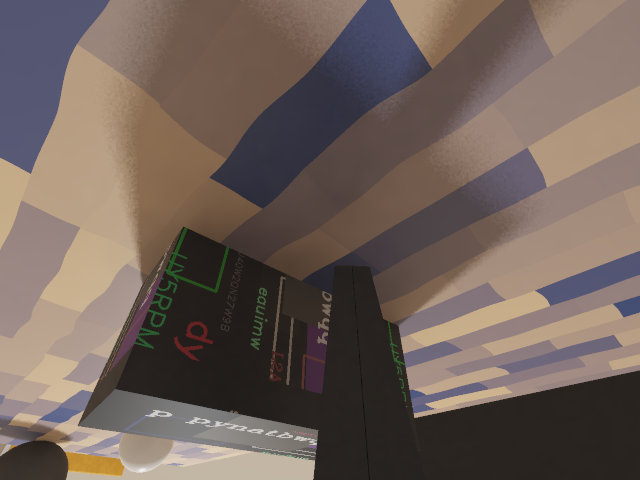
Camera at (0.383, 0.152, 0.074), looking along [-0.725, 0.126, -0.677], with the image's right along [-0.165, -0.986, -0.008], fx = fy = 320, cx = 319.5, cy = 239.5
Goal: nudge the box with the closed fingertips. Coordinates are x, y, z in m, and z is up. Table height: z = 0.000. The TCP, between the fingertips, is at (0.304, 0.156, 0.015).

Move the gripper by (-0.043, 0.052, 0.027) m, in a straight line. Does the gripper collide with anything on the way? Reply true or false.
true
